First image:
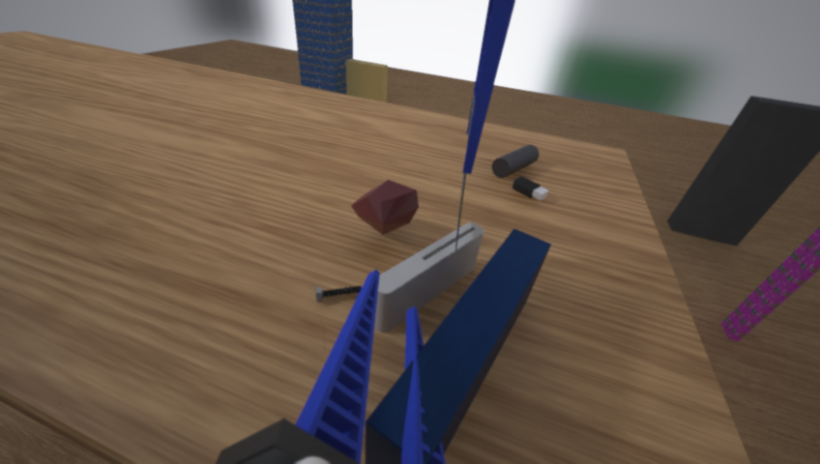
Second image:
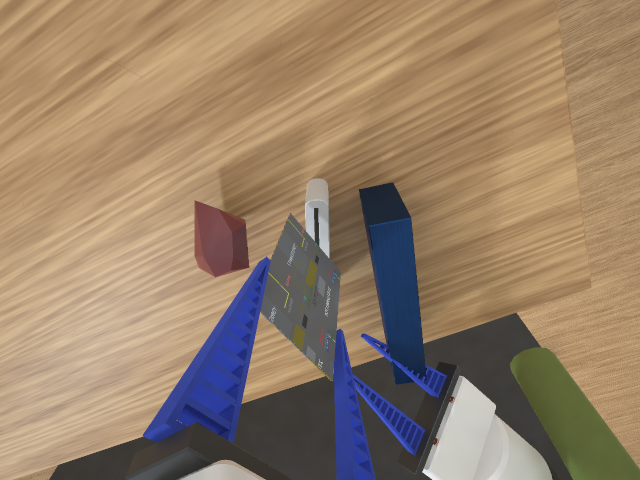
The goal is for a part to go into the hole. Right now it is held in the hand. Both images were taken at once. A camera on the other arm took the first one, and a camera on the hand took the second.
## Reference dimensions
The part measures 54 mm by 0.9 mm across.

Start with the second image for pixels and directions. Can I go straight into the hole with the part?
Not yet. Tilt the part's back end 5.6° to the right, pivoting on its tip. Twist it 36.0° clockwise, as seen from its back end. Move the part 0.63 cm further from the camera. Then guide it straight in.
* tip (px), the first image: (457, 229)
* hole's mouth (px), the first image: (450, 242)
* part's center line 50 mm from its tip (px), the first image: (466, 161)
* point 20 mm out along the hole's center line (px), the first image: (455, 219)
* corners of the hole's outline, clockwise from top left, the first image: (421, 257), (472, 226), (475, 228), (425, 260)
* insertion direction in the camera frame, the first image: [-0.08, 0.79, 0.61]
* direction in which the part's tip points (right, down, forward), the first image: [-0.03, 0.84, 0.54]
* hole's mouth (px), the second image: (317, 245)
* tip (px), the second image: (316, 244)
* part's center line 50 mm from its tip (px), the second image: (306, 292)
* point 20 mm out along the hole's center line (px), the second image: (317, 261)
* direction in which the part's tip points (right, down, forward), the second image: [0.10, -0.50, 0.86]
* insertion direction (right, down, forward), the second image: [0.00, -0.51, 0.86]
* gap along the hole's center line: 0.86 cm
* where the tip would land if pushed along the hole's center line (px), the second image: (316, 237)
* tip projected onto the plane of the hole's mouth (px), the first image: (455, 238)
